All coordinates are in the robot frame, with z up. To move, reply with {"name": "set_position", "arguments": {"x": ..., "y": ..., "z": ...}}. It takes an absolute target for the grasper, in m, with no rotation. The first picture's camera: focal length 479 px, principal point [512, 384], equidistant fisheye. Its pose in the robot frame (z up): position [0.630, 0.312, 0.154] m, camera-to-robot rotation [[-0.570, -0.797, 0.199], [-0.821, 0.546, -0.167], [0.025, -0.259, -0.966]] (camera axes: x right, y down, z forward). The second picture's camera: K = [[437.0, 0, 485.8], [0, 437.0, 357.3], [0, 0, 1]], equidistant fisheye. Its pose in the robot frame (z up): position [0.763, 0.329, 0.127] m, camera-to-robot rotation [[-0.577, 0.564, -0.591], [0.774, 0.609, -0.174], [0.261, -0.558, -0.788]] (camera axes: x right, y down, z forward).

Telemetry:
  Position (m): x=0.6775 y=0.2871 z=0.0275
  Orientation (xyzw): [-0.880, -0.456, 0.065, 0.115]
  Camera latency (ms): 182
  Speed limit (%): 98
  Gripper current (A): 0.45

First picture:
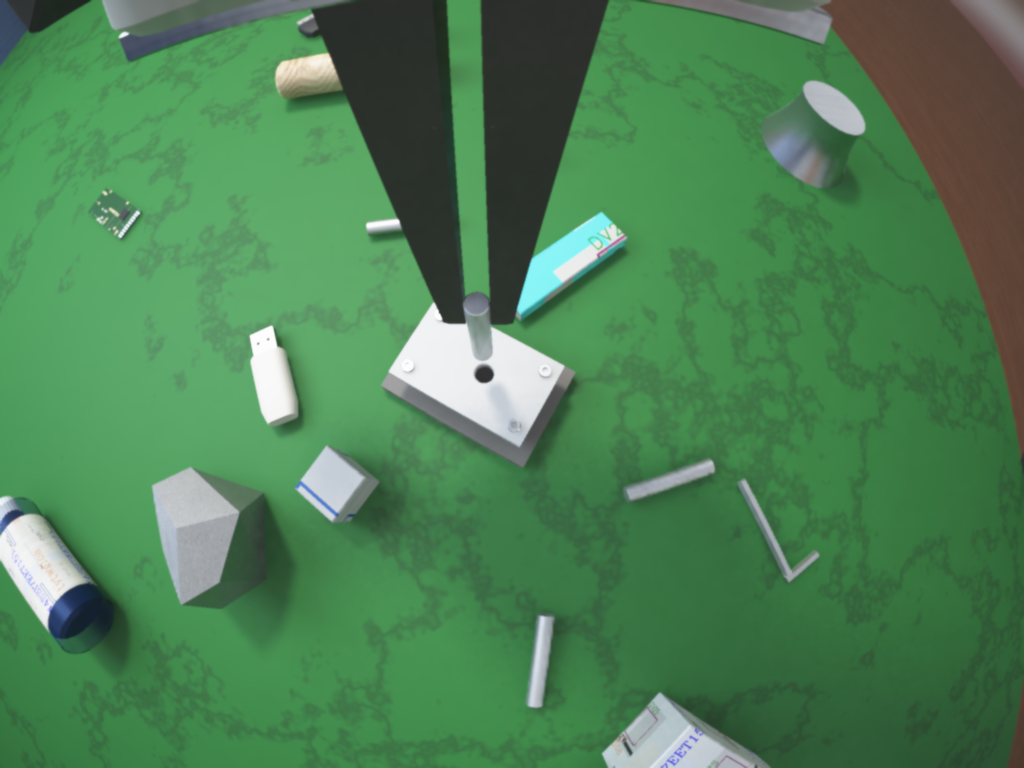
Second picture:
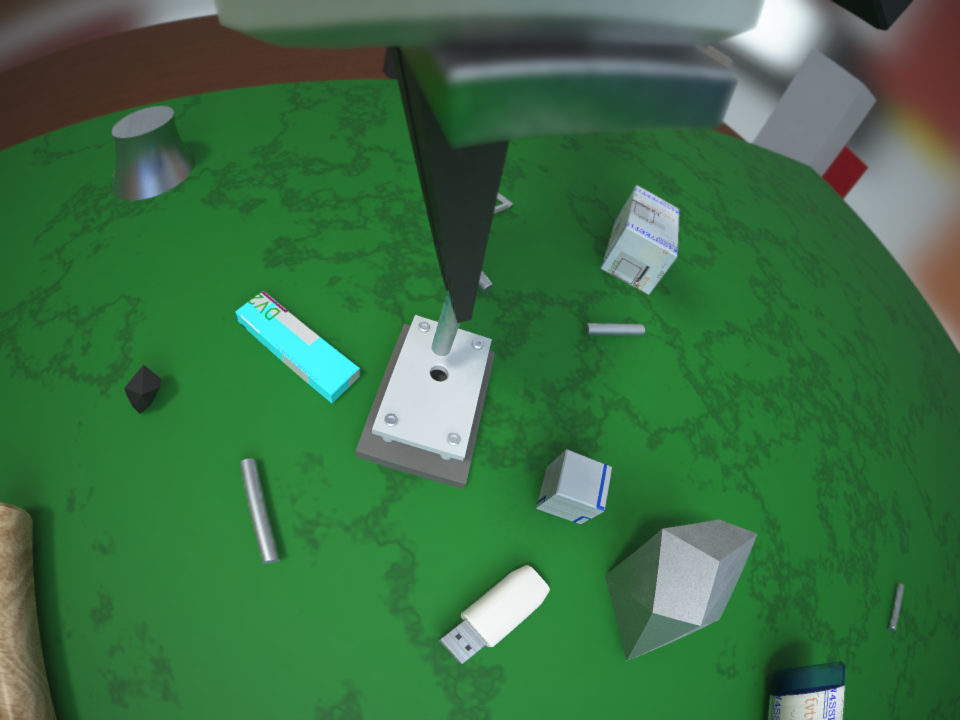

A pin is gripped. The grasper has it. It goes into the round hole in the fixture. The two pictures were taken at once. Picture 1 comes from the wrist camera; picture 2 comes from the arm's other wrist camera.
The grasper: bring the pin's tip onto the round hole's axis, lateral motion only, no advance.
{"name": "set_position", "arguments": {"x": 0.6752, "y": 0.2886, "z": 0.0275}}

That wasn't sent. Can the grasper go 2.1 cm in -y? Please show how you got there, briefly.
Now at x=0.6775 y=0.2871 z=0.0275
Move by x=0.0000 y=-0.0210 z=0.0000
x: 0.6775 + 0.0000 = 0.6775
y: 0.2871 - 0.0210 = 0.2661
z: 0.0275 + 0.0000 = 0.0275
So: {"name": "set_position", "arguments": {"x": 0.6775, "y": 0.2661, "z": 0.0275}}

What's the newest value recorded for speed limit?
98%
